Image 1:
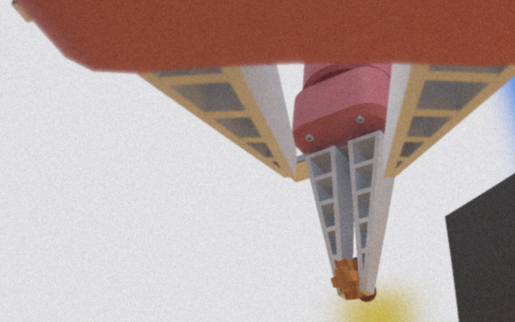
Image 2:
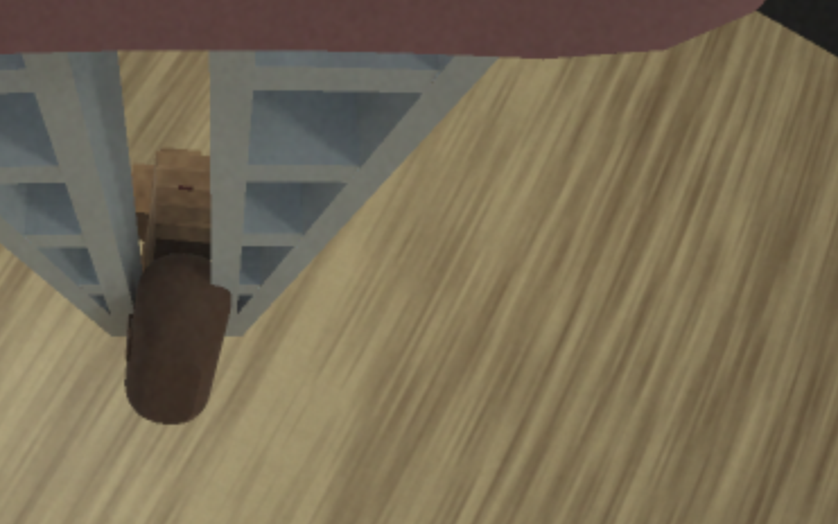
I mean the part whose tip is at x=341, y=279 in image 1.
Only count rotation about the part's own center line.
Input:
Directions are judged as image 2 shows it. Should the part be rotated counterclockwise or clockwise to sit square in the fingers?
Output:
Counterclockwise
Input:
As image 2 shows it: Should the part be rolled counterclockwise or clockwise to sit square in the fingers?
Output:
Counterclockwise
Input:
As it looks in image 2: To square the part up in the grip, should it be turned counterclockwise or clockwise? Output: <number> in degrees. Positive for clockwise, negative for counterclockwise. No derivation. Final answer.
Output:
-8
